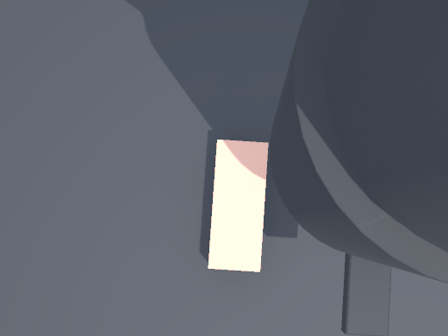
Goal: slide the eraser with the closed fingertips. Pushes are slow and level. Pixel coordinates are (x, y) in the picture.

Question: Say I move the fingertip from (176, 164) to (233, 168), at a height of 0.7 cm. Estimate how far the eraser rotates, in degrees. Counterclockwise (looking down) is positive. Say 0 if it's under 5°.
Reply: -20
